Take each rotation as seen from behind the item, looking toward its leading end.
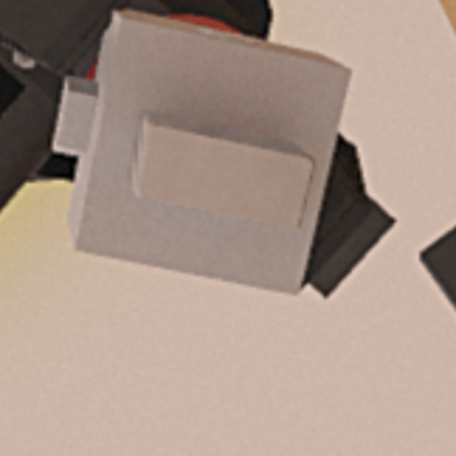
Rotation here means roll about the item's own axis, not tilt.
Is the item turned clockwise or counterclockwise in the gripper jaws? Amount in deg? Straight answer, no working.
clockwise, 30°
